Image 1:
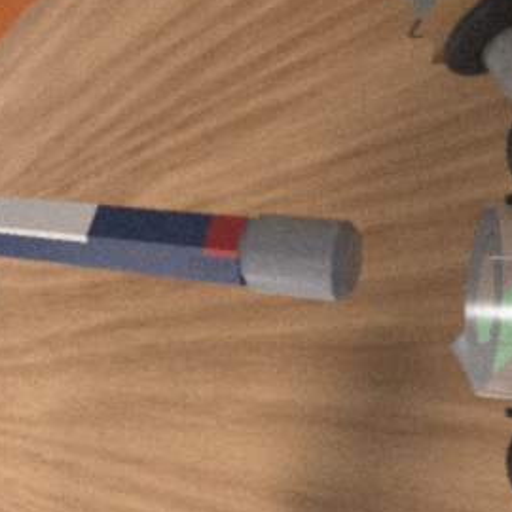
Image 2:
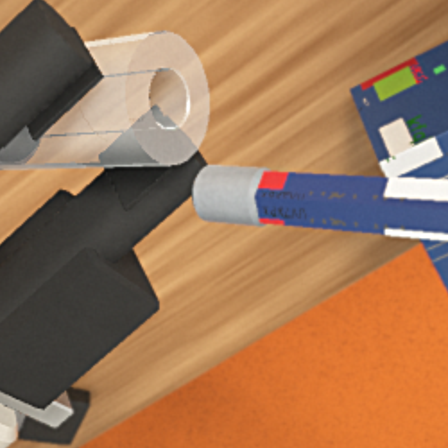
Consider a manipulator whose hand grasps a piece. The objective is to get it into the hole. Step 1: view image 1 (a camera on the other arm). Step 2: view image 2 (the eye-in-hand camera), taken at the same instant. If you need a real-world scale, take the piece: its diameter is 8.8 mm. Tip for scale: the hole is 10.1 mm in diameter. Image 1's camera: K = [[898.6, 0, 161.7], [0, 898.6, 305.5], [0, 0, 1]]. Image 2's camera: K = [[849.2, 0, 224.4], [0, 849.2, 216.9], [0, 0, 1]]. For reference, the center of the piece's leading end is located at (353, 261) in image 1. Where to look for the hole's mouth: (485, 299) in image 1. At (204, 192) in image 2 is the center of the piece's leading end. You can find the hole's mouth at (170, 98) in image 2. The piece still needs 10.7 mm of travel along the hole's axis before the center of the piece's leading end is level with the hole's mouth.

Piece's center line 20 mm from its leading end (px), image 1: (184, 244)
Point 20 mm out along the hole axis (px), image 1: (320, 292)
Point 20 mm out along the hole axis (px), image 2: (272, 89)
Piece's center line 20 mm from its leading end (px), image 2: (321, 201)
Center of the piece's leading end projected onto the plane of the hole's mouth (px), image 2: (151, 193)
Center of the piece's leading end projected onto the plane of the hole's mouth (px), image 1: (457, 264)
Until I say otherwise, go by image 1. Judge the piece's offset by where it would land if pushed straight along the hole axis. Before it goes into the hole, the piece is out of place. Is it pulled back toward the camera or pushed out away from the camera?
Pulled back
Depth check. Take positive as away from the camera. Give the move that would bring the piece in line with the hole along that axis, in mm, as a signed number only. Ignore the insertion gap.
+16.1
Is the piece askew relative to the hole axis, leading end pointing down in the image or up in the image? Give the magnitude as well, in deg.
Down, 4 degrees
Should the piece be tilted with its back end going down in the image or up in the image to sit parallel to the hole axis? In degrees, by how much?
Down, 4 degrees
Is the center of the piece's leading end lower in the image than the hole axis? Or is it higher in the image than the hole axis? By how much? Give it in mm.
Higher, 3.6 mm
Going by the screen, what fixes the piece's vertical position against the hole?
Bring it lower
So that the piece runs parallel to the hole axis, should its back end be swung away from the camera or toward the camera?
Away
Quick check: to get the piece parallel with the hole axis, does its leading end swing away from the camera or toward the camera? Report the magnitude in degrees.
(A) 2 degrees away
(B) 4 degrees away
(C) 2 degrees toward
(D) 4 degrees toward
C
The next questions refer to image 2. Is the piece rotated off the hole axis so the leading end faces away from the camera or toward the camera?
Toward
